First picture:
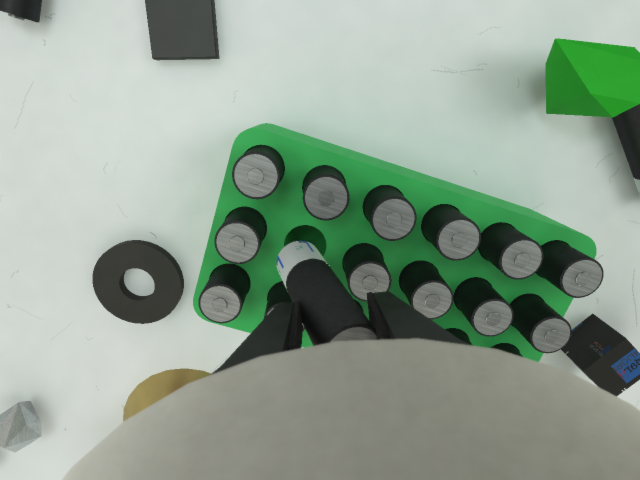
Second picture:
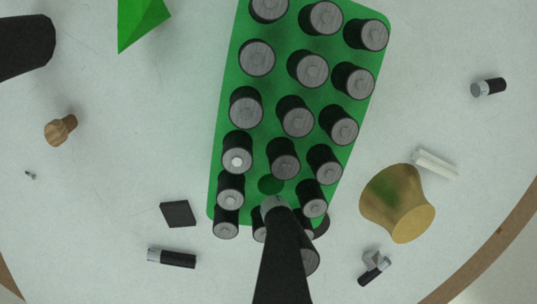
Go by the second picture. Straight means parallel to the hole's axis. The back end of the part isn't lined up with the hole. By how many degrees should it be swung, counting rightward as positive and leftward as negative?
-6°

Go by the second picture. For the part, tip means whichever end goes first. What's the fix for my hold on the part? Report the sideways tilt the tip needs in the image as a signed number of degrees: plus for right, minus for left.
6°

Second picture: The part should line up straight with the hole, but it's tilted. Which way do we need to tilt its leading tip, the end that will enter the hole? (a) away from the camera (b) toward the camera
b

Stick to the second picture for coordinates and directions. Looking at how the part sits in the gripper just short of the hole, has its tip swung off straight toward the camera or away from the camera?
Its tip has swung 16° away from the camera.

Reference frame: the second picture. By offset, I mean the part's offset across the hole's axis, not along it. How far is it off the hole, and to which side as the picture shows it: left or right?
0.8 mm to the left

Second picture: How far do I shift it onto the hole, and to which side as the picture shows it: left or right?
0.8 mm to the right

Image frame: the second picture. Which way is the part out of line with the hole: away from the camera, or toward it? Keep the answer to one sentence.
It is out of line away from the camera.
